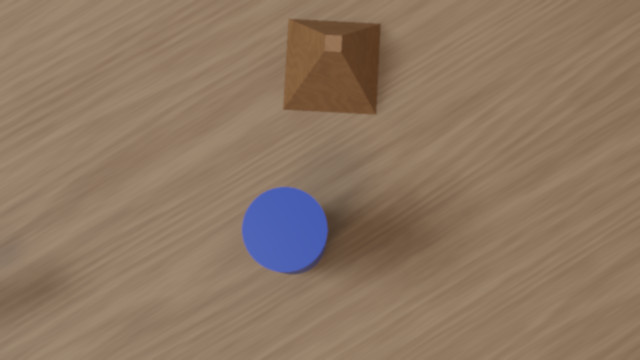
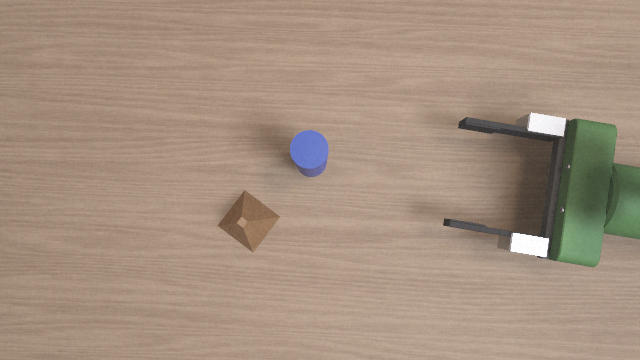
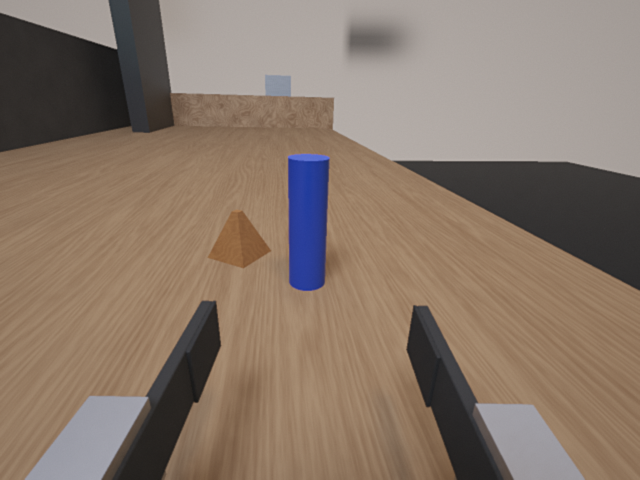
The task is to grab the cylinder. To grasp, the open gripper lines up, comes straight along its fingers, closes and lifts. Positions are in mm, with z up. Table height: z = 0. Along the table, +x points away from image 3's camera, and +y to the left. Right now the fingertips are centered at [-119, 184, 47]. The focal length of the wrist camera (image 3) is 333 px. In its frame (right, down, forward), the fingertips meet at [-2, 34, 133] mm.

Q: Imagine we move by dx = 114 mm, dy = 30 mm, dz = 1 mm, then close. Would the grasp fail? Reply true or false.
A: true

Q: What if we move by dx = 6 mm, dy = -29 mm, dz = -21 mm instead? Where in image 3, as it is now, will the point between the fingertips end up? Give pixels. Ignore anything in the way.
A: [378, 358]

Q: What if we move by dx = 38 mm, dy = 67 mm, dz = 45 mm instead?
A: [169, 188]
